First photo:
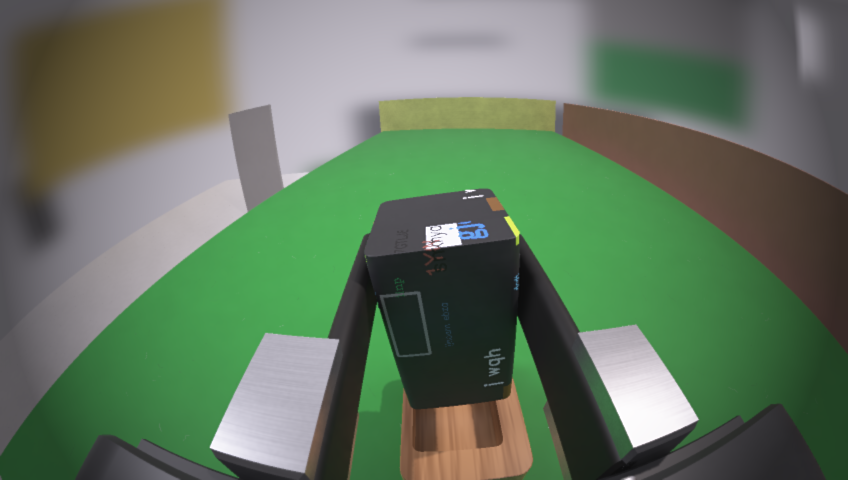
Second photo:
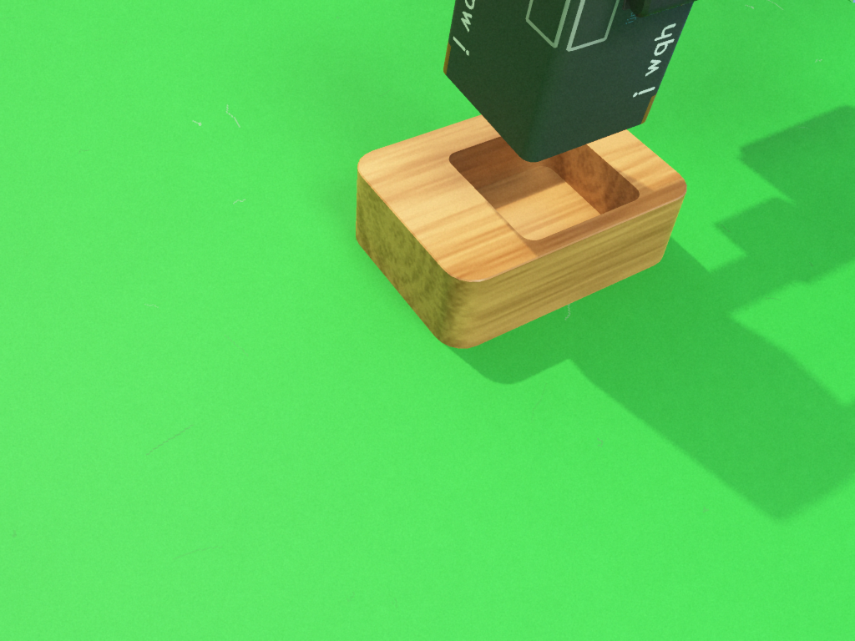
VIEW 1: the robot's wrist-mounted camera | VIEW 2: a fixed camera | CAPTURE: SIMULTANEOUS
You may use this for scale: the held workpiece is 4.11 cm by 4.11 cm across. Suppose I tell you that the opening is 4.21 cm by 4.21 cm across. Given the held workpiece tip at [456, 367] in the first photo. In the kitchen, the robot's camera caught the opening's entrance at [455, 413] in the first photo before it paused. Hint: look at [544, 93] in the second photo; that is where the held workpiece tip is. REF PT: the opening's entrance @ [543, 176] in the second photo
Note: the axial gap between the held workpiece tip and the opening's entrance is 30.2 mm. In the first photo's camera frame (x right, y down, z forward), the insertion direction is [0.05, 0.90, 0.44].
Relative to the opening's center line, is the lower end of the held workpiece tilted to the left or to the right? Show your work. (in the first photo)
Lower end at [456, 367]
50 mm back along its center line: [445, 274]
If it were straight, that would be at [459, 272]
The difference has a component of 13.8 px to the left
At about 2.94 px/mm, that's 13.8 / 2.94 = 4.7 mm
Its top leans asin(4.7 / 50) = 5° that way, so its lower end points to the right
Final answer: Right
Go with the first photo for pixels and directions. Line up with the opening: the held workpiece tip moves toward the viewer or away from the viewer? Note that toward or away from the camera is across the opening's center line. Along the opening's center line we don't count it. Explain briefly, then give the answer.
The first photo: lower end at [456, 367], opening at [455, 413]
The second photo: lower end at [544, 93], opening at [543, 176]
Let g be the gap along the axis, d the offset away from the first photo's camera, and s the offset to the right in the first photo
s ≈ -0.7 mm
In the first photo it looks 20.7 mm out along the axis: 0.51 g + 0.86 d = 20.7
In the second photo it looks 21.0 mm out along the axis: 0.78 g - 0.38 d + 0.49 s = 21.0
Solving: g = 30.3 mm, d = 6.1 mm
Final answer: Toward
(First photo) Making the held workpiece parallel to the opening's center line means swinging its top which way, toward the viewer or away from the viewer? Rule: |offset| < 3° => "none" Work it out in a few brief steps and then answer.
If it were straight, the held workpiece would be seen about 39° from end-on
It's seen about 39° from end-on
Its top leans 39 - 39 = 0°
Final answer: none
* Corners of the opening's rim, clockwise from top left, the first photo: [413, 382], [491, 377], [504, 445], [412, 451]
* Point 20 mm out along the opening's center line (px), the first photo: [457, 391]
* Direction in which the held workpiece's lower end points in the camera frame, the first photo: [0.14, 0.89, 0.44]
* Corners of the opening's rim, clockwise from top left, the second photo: [443, 156], [555, 117], [645, 196], [529, 244]
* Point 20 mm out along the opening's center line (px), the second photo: [555, 119]
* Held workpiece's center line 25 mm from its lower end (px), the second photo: [567, 13]
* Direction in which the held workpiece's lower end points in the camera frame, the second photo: [-0.13, 0.60, 0.79]
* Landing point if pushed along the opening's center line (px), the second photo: [526, 182]
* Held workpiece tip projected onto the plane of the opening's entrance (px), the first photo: [454, 403]
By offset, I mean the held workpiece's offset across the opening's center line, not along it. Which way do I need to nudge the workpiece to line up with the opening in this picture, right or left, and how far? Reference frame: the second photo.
Right, 4.4 mm
